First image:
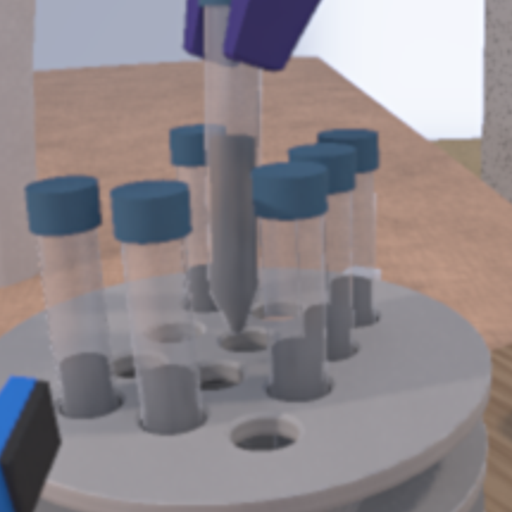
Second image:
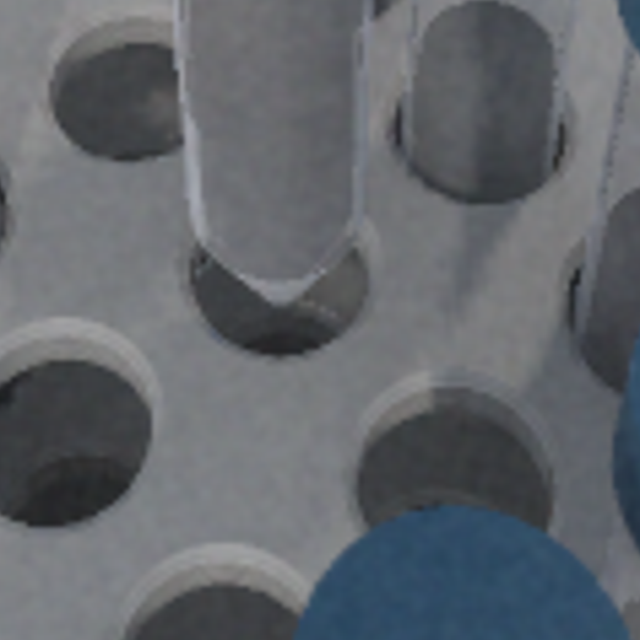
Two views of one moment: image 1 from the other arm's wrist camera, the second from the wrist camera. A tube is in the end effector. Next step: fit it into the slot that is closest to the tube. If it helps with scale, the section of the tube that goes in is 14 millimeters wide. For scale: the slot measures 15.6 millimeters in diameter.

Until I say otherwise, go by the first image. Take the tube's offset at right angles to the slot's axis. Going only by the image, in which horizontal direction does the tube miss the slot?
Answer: Leftward
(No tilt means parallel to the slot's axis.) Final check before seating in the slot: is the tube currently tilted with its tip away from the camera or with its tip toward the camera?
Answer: It is tilted with its tip 2° toward the camera.
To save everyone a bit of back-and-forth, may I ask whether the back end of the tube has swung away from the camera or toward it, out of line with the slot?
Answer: Away
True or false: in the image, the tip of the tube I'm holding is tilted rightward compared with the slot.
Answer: False
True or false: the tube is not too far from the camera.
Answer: True
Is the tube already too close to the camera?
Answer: Yes
